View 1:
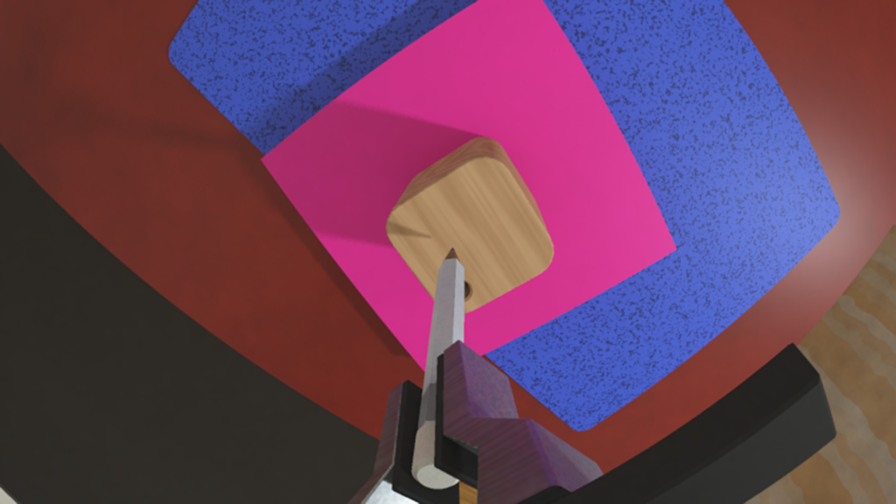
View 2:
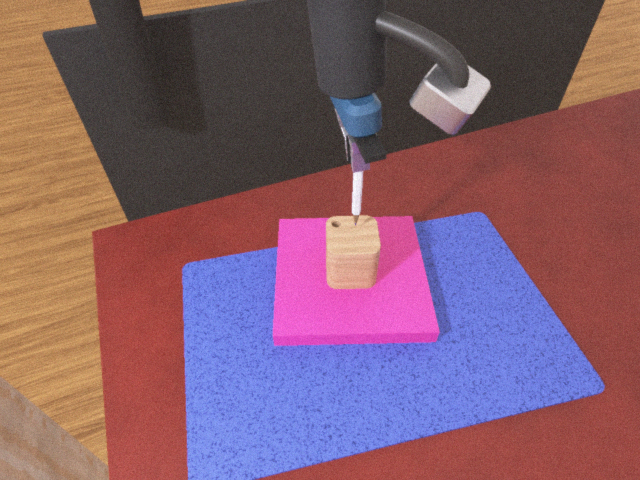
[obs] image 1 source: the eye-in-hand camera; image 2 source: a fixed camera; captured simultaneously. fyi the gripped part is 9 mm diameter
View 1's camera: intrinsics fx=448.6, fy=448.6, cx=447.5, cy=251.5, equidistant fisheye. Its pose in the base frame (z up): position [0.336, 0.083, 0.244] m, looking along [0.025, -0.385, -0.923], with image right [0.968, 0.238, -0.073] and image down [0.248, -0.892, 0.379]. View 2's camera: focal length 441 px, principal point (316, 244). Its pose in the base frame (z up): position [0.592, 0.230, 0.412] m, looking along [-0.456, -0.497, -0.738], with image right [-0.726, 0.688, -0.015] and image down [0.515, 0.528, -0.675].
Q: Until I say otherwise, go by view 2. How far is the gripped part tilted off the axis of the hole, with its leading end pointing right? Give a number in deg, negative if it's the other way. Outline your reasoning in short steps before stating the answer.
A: Leading end at (355, 225)
50 mm back along its center line: (357, 189)
If it were straight, that would be at (358, 188)
The difference has a component of 0.6 px left
At about 1.05 px/mm, that's 0.6 / 1.05 = 0.6 mm
Its rear end leans asin(0.6 / 50) = 1° that way, so its leading end points right
Answer: 1
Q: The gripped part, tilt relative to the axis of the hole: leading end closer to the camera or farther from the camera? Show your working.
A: If it were straight, the gripped part would be seen about 45° from end-on
It's seen about 43° from end-on
Its rear end leans 45 - 43 = 2° closer to the camera, so its leading end points farther from the camera
Answer: Farther
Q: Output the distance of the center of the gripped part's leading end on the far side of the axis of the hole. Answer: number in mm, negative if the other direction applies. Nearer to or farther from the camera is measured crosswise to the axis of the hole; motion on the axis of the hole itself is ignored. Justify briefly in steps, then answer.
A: View 2: leading end at (355, 225), hole at (336, 223)
View 1: leading end at (452, 248), hole at (458, 291)
Let g be the gap along the axis, d the offset away from view 2's camera, and s the offset to the right in view 2
s ≈ 20.2 mm
In view 2 it looks -1.5 mm out along the axis: 0.71 g + 0.71 d - 0.02 s = -1.5
In view 1 it looks -4.1 mm across the axis (right is positive): -0.84 d - 0.55 s = -4.1
Solving: g = 6.8 mm, d = -8.3 mm
Answer: -8.3
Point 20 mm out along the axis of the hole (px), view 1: (455, 315)
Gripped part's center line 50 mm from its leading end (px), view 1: (448, 313)
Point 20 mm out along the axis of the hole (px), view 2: (336, 209)
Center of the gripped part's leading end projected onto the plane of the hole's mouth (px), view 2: (355, 229)
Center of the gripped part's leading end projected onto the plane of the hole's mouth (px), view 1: (453, 242)
